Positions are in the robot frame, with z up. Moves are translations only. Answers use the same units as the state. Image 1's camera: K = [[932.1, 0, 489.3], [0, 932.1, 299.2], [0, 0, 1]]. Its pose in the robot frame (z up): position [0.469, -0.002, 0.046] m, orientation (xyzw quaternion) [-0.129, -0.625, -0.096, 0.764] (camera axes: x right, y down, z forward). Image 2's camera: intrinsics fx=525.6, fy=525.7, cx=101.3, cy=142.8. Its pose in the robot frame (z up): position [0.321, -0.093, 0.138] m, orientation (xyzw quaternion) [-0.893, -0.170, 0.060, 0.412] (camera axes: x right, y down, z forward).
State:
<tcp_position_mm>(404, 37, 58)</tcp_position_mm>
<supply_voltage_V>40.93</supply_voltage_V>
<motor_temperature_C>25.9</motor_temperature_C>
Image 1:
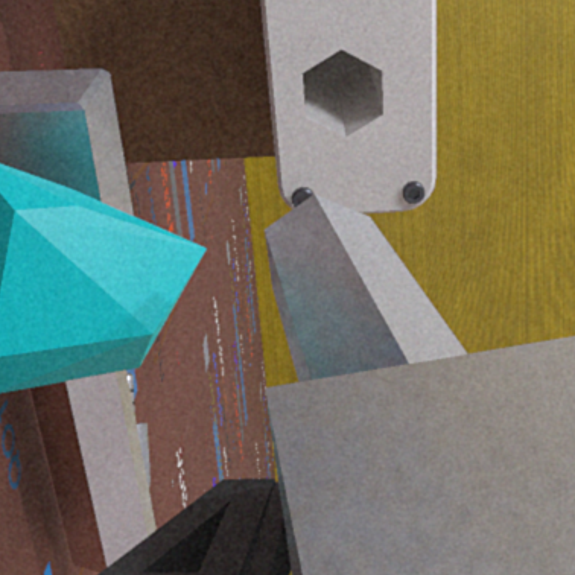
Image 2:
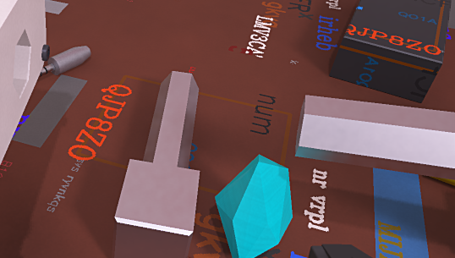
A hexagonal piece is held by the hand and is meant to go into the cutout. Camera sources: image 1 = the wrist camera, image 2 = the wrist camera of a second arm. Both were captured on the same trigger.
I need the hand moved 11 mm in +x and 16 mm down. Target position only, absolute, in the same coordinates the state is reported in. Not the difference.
(415, 37, 42)
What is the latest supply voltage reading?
40.93 V
